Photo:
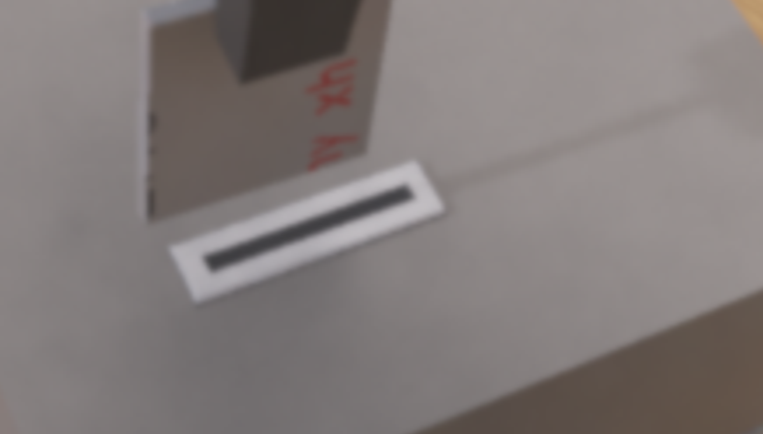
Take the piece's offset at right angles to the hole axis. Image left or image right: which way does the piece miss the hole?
Image left

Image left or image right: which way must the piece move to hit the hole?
Image right

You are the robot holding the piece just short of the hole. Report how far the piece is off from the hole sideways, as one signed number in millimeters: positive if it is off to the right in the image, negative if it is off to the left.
-6.4 mm

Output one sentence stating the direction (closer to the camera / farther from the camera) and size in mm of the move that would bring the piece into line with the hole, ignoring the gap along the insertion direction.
Move it 3.4 mm farther from the camera.
